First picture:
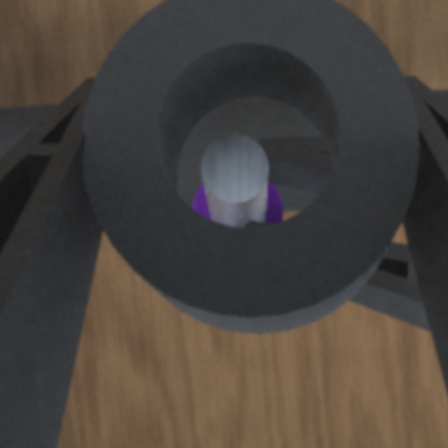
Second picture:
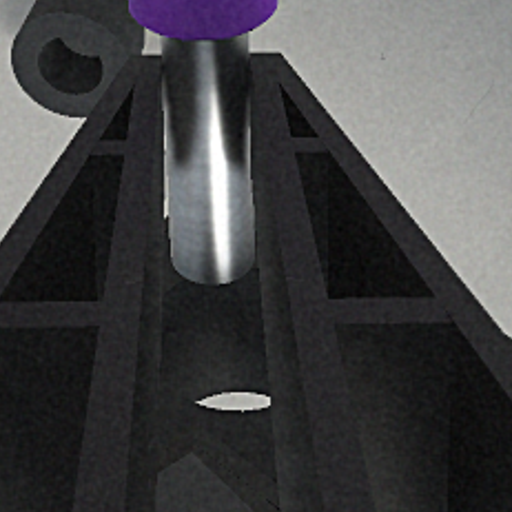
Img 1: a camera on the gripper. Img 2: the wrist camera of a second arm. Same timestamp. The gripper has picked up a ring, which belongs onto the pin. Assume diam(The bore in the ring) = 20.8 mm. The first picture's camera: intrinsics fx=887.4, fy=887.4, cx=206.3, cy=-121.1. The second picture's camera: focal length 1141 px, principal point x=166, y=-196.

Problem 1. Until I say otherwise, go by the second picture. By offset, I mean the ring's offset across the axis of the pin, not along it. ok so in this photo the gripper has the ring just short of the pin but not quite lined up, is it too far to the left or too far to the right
too far to the right
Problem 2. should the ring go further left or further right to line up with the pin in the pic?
further left
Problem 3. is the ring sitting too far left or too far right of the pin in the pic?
too far right
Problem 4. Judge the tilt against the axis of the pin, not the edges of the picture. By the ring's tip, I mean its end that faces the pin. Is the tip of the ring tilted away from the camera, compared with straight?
No
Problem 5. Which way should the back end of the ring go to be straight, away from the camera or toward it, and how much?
Toward the camera, 2 degrees.
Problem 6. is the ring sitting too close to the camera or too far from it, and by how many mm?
too close to the camera, 3.1 mm
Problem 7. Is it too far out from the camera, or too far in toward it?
Too far in toward the camera, 3.1 mm.
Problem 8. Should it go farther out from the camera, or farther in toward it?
Farther out from the camera, 3.1 mm.
